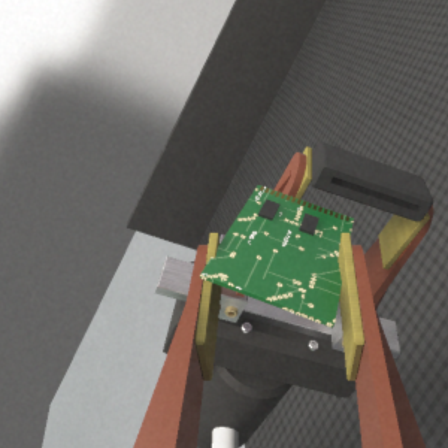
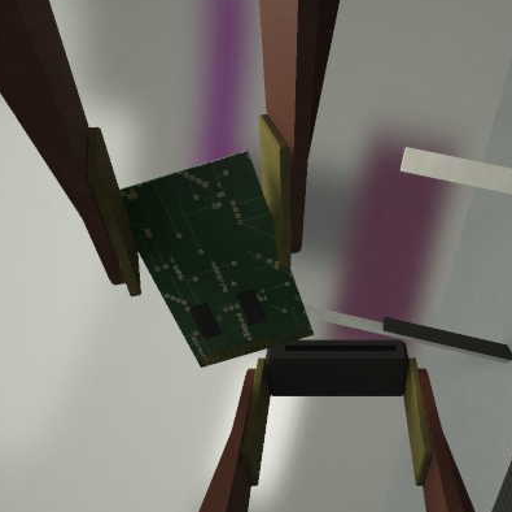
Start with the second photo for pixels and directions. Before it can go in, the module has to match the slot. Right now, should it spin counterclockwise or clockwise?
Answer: clockwise
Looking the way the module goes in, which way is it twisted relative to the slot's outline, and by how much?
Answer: Counterclockwise, 7°
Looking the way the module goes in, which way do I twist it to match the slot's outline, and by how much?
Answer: Clockwise, 7°
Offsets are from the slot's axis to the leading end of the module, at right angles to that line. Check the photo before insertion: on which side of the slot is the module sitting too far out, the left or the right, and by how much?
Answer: The left, 26.6 mm
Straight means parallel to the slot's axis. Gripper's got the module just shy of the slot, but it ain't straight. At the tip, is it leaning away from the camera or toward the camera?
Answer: Toward
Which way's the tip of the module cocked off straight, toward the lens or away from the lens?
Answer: Toward
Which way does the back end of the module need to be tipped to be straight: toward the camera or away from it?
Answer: The back end needs to be tipped toward the camera.
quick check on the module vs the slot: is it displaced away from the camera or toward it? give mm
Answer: toward the camera, 6.0 mm
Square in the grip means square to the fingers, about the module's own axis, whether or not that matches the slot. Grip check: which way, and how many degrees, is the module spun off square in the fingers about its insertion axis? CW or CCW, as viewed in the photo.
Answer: CW 15°
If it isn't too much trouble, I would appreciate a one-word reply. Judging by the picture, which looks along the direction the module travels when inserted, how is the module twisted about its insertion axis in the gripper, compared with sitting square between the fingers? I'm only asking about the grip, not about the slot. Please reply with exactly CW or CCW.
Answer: CW
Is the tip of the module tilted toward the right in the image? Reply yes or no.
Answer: yes
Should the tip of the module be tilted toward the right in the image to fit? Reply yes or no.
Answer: no
